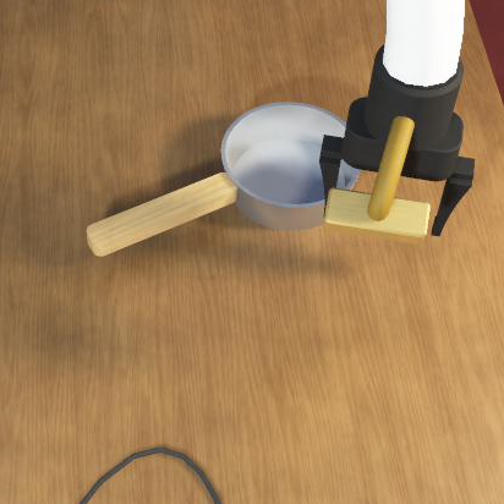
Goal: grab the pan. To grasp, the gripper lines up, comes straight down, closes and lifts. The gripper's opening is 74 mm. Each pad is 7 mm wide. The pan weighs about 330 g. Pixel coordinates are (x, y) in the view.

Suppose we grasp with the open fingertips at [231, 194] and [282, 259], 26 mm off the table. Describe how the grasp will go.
A finger hits the pan on the way in.
